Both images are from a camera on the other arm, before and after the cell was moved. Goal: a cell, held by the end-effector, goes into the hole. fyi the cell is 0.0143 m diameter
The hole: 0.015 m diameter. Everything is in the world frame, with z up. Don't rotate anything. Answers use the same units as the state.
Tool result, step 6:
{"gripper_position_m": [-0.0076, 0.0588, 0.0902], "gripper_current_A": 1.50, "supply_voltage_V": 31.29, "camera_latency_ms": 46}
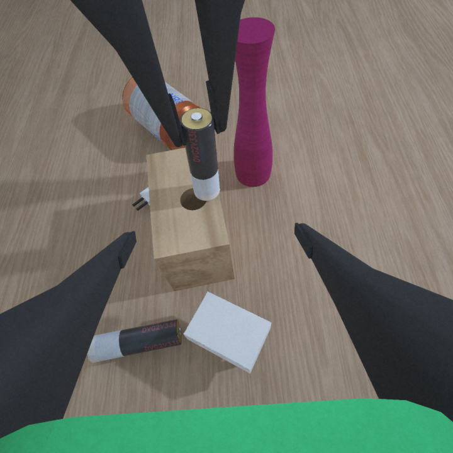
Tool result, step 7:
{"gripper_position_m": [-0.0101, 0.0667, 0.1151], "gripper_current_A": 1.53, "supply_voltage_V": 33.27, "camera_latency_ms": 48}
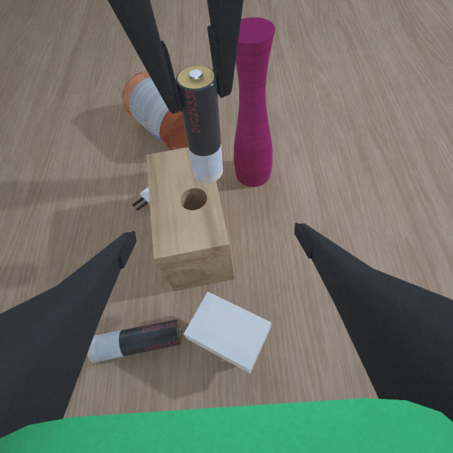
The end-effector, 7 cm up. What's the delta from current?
[0.0000, 0.0000, 0.0700]
